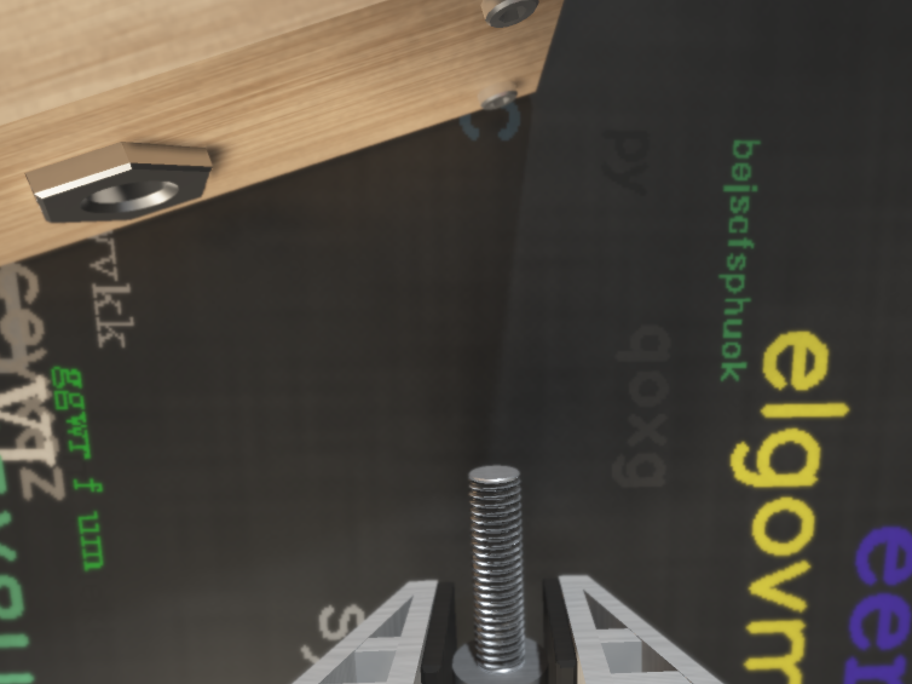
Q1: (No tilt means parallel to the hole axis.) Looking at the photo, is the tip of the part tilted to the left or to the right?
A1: To the right.

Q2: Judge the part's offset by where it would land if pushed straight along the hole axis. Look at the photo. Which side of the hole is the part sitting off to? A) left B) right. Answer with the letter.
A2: B
